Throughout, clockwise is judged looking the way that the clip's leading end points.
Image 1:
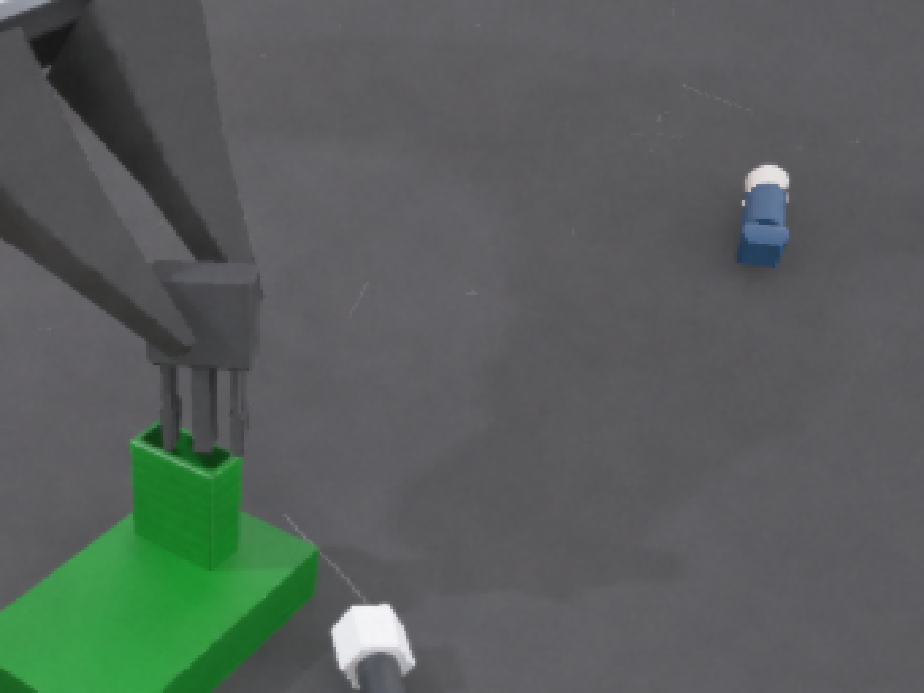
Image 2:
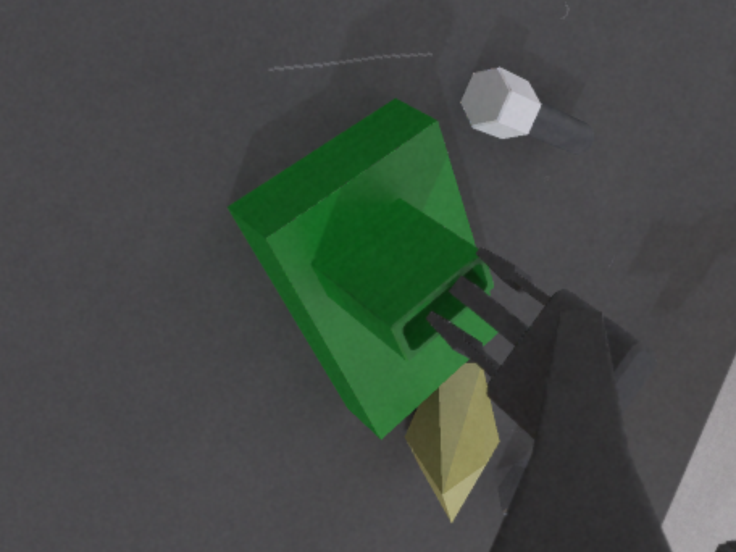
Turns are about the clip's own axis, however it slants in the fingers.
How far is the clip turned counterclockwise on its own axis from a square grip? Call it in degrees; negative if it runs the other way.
31
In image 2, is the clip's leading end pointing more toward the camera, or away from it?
away
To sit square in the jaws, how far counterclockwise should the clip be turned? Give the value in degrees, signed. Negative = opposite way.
-31
